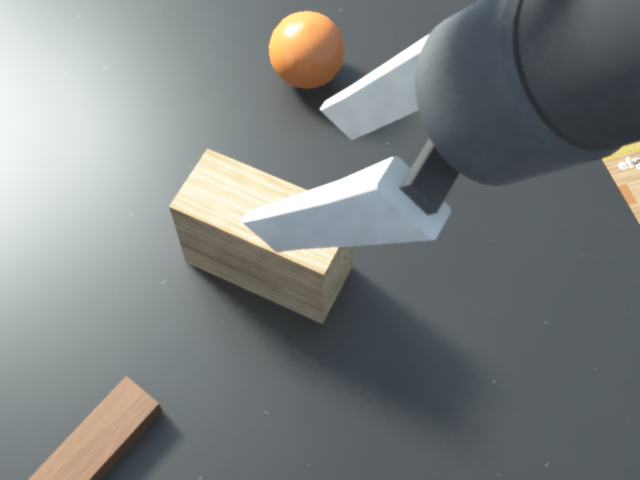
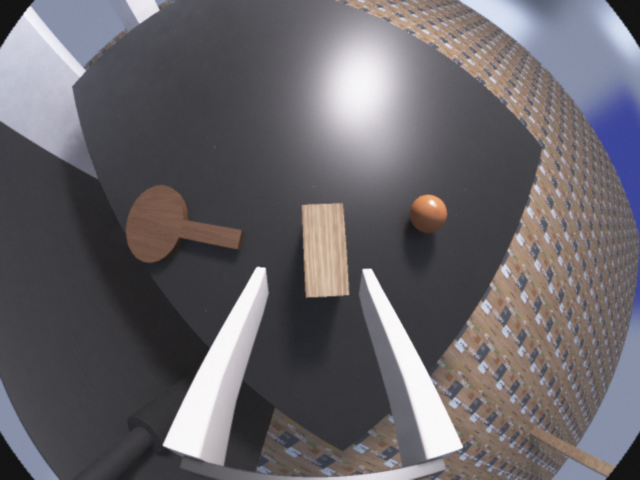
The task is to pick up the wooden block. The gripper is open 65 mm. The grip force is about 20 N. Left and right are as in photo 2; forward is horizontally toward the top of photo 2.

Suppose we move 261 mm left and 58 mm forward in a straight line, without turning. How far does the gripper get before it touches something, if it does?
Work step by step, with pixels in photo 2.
Path of the gripper's tip: (313, 282) to (82, 214)
Height above the table: 147 mm to 147 mm
Nothing is in the way.
Answer: All the way
